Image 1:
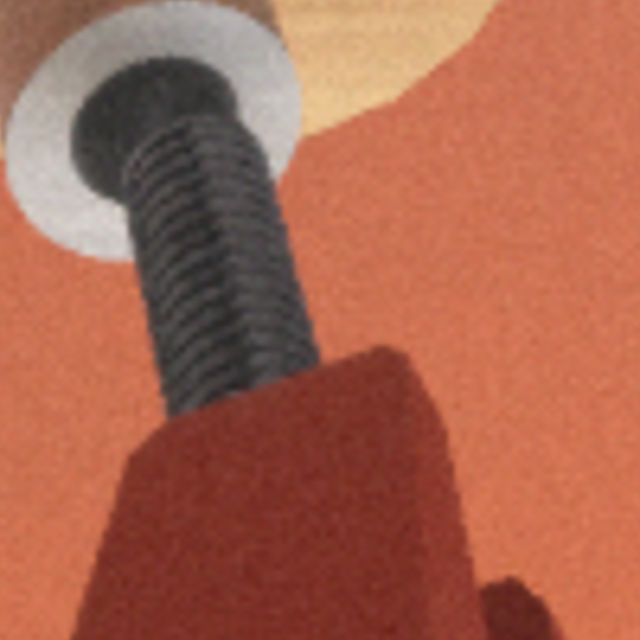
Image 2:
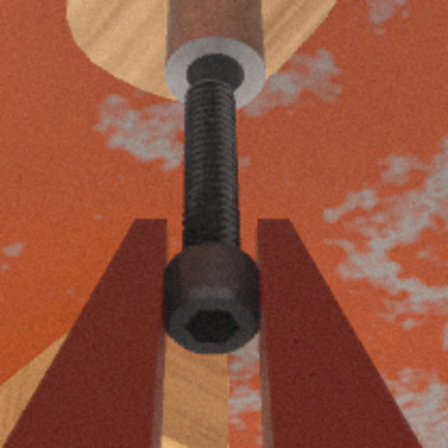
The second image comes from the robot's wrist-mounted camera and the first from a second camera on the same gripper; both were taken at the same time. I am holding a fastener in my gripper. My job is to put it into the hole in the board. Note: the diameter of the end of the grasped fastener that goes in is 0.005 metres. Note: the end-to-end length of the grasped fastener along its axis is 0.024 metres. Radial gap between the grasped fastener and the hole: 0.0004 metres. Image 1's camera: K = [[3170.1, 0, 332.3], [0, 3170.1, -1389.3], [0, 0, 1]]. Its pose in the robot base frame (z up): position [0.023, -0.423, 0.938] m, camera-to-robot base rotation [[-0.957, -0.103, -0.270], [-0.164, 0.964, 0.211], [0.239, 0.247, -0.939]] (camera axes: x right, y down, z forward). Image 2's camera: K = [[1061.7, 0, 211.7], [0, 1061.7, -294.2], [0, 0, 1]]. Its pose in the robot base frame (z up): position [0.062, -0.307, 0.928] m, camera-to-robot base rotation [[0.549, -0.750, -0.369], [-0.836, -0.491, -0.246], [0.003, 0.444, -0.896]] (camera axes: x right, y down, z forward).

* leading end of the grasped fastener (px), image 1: (193,172)
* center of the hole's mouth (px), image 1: (155,131)
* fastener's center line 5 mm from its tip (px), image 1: (220,287)
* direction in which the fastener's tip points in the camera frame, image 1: [-0.21, -0.25, 0.94]
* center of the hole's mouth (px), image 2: (215,75)
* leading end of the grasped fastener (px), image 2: (210,96)
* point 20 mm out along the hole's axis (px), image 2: (216,258)
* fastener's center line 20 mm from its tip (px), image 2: (211,281)
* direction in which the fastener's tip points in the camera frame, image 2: [-0.01, -0.42, 0.91]
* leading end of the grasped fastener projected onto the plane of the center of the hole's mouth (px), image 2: (210,81)
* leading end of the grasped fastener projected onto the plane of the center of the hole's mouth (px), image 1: (182,131)
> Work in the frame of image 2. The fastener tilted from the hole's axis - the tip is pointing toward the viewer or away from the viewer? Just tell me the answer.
away
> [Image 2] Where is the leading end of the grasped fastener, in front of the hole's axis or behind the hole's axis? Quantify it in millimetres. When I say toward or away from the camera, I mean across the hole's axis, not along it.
behind, 0.7 mm
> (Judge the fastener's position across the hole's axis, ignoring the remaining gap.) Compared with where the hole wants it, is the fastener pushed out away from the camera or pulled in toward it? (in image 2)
Pushed out
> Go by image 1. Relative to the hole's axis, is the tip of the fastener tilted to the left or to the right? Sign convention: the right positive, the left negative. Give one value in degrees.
2
